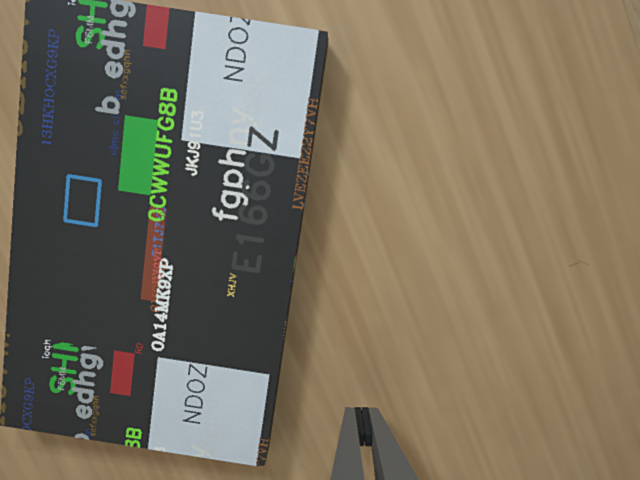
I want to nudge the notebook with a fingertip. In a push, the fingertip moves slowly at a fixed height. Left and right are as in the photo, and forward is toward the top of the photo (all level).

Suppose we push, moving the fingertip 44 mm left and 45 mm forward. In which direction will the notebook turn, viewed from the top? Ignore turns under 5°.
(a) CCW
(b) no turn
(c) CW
b

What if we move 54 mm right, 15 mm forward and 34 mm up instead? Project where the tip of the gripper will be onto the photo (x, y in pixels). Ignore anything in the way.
(603, 429)
